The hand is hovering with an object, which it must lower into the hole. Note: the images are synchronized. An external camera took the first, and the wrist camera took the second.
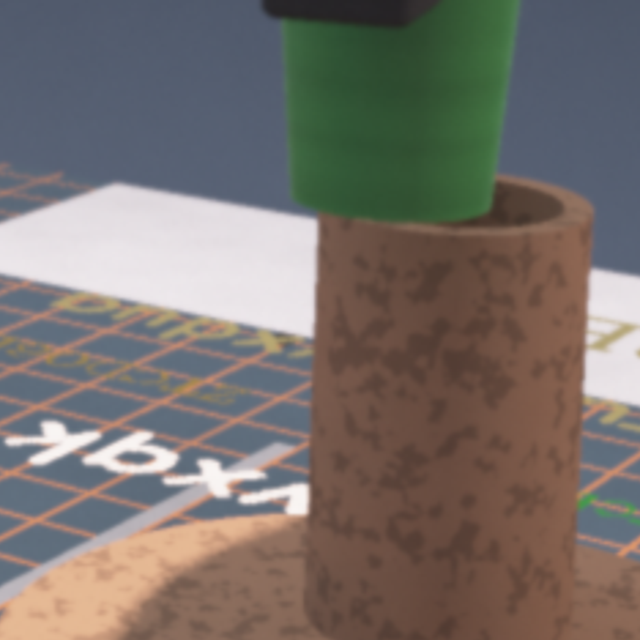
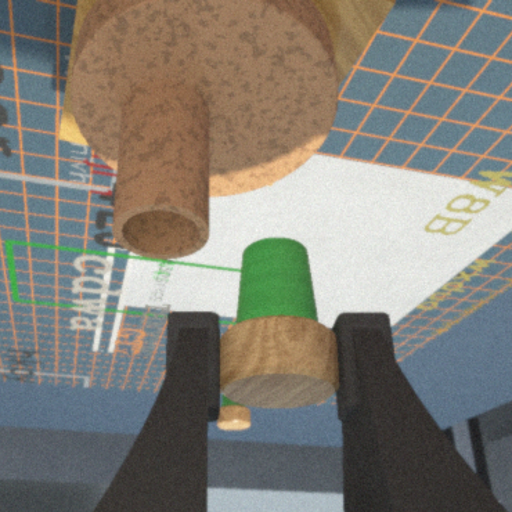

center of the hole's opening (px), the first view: [454, 201]
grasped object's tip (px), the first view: [389, 199]
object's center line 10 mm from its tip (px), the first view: [395, 66]
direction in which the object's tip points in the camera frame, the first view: [-0.02, 0.99, 0.14]
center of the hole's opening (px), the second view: [161, 233]
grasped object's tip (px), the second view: [274, 255]
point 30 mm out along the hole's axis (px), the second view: [156, 354]
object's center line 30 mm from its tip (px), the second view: [278, 381]
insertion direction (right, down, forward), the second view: [0.00, -0.91, 0.41]
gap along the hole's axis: 6 mm
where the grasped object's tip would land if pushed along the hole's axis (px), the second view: [273, 232]
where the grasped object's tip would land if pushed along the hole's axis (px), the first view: [386, 278]
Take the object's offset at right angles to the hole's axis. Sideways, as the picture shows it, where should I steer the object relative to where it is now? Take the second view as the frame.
Further left
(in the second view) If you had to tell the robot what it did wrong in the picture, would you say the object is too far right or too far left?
I'd say it's too far right.
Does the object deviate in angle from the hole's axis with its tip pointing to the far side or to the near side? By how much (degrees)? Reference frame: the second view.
0°
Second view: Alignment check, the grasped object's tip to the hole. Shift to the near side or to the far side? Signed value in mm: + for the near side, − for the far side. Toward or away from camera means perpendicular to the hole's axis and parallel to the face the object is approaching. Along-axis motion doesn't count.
0
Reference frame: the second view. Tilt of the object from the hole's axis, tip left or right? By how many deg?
right, 1°
